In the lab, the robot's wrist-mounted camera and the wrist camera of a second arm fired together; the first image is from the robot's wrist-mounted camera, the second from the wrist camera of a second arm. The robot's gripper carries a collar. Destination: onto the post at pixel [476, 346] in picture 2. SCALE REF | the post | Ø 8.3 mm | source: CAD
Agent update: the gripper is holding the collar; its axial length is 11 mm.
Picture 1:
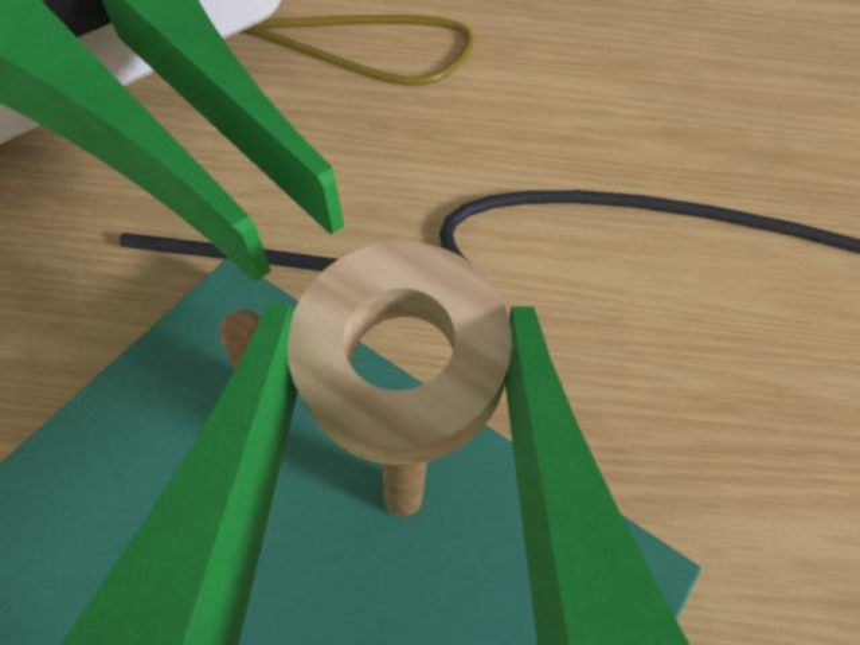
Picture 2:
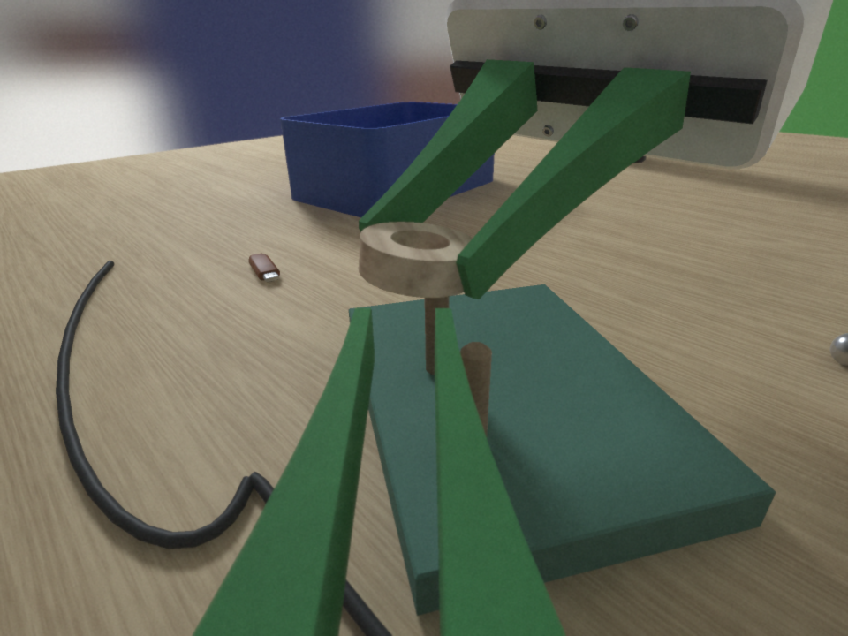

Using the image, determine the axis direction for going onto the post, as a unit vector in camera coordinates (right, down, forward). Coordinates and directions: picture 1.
[-0.05, 0.53, 0.85]
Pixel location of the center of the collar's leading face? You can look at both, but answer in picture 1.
[403, 363]
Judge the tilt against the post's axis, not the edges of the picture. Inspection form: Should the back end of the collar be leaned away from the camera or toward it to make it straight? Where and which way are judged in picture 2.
The back end should be leaned 2° toward the camera.
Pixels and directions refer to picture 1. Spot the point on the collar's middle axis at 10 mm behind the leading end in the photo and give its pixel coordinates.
[399, 339]
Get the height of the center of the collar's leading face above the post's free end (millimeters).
8.2 mm
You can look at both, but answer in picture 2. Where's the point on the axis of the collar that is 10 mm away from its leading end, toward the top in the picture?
[420, 242]
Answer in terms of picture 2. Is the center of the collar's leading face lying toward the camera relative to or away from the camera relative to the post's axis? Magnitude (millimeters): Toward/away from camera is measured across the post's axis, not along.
Away, 29.0 mm
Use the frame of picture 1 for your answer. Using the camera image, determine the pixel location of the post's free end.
[239, 323]
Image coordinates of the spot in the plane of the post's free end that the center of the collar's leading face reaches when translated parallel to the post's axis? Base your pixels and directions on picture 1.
[402, 384]
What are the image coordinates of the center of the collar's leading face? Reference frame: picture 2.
[416, 273]
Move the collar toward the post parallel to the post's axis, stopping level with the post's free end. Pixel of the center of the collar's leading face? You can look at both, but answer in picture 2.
[417, 297]
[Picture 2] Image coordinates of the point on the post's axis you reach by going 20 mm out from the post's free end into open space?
[479, 276]
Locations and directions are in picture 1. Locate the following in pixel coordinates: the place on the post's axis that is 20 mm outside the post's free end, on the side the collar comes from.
[217, 261]
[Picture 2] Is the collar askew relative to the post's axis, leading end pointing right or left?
Left
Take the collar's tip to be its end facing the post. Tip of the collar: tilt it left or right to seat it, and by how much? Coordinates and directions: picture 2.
Right by 7°
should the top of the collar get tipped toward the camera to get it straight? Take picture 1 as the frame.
no
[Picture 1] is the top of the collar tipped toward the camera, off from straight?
yes
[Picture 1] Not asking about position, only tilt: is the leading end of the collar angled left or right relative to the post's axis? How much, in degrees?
Right, 5 deg
